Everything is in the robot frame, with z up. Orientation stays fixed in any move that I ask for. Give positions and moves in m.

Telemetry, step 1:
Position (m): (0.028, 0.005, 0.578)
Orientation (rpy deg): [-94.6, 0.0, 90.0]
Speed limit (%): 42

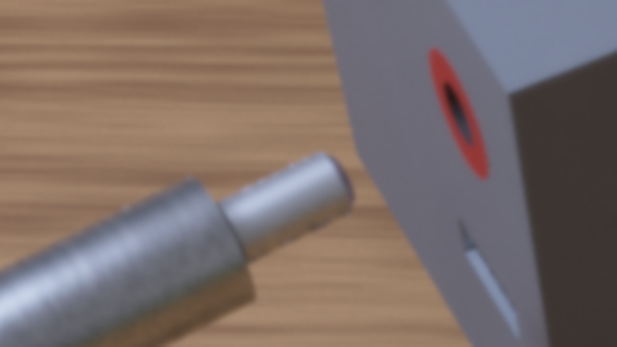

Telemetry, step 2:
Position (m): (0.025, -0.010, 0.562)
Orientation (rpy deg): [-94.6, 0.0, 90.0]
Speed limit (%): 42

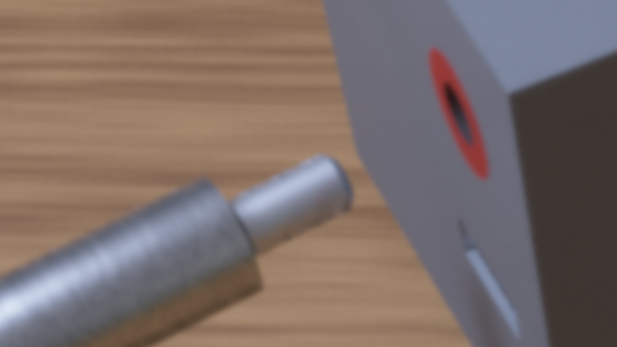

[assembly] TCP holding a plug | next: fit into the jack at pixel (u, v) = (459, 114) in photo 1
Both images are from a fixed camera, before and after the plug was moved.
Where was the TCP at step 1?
(0.028, 0.005, 0.578)
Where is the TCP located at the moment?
(0.025, -0.010, 0.562)
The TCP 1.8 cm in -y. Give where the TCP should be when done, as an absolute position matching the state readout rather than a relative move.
(0.025, -0.028, 0.562)
